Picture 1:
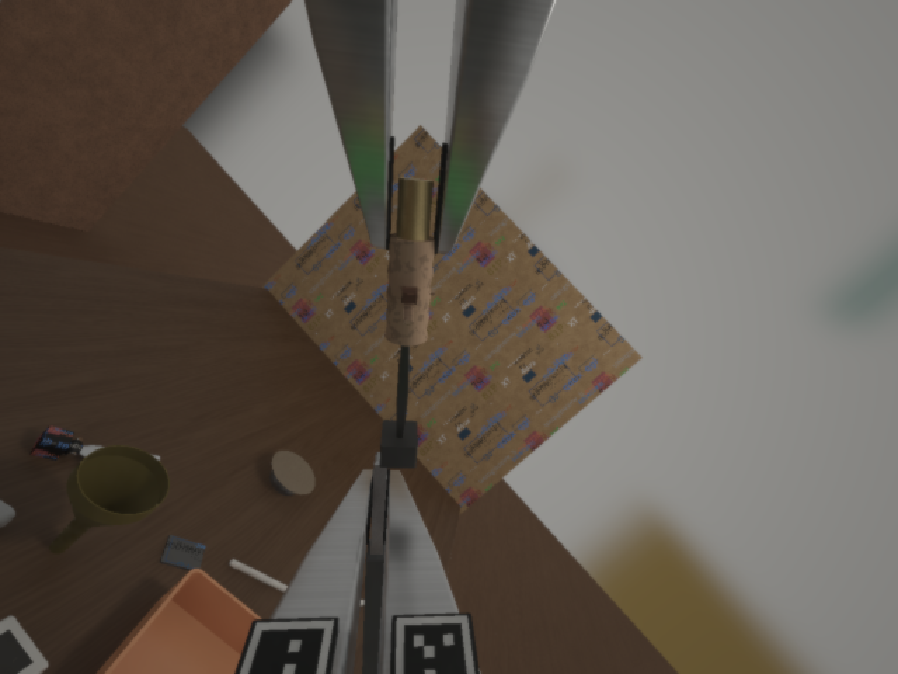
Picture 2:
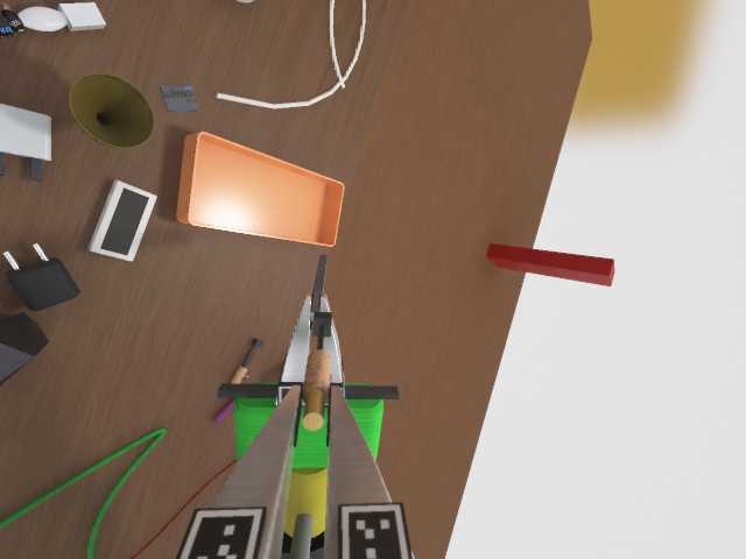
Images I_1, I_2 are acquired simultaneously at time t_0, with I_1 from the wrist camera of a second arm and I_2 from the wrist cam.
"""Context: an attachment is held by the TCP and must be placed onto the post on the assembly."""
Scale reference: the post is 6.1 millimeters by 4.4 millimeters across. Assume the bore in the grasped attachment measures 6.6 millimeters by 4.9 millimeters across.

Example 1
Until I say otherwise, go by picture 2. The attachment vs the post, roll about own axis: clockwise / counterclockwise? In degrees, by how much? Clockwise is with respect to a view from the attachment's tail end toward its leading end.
0°

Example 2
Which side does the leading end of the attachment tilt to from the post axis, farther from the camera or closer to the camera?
closer
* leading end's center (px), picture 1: [398, 454]
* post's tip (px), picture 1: [381, 456]
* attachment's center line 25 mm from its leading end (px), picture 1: [402, 389]
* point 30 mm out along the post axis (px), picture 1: [384, 376]
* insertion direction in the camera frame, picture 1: [-0.10, 0.93, 0.37]
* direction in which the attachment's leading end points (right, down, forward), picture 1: [-0.10, 0.91, 0.41]
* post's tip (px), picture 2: [314, 317]
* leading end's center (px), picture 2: [322, 321]
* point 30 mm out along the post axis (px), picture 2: [310, 340]
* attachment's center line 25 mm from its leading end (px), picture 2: [320, 341]
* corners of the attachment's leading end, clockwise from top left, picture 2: [314, 311], [332, 312], [331, 330], [313, 329]
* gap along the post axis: 2 mm
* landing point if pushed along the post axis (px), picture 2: [322, 319]
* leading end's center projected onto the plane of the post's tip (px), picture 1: [398, 459]

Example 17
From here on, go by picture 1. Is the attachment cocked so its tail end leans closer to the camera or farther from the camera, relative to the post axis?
closer
